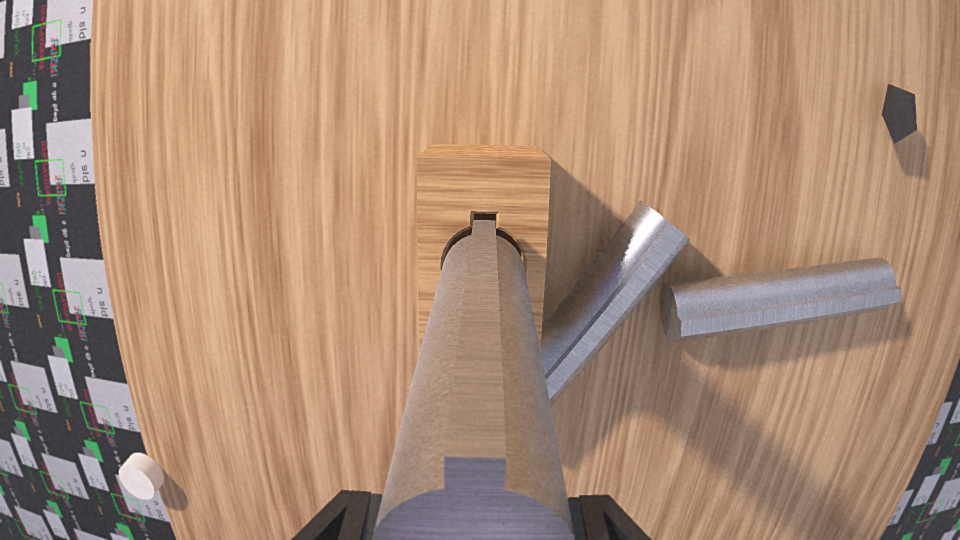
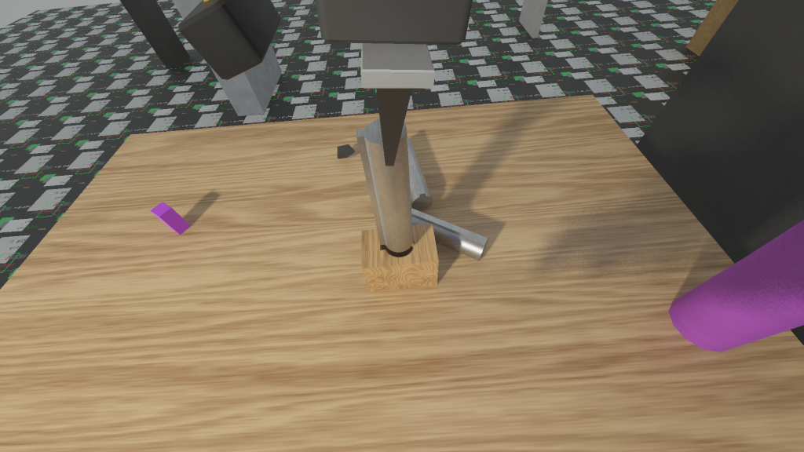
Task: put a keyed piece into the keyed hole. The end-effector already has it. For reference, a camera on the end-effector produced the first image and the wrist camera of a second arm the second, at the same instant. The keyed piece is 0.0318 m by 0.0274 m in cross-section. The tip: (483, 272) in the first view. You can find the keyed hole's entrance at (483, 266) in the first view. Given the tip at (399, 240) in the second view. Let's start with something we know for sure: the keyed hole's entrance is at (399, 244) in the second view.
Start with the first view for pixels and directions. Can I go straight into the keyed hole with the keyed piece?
Yes. It's lined up and straight, so guide it straight in.
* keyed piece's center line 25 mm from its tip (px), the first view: (482, 299)
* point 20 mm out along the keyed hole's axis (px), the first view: (483, 285)
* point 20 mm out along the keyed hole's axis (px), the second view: (398, 232)
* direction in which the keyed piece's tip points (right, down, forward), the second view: [0.06, 0.60, 0.80]
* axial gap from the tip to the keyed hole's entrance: 7.3 mm
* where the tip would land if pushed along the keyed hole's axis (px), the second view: (399, 244)
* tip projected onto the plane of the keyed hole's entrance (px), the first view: (483, 266)
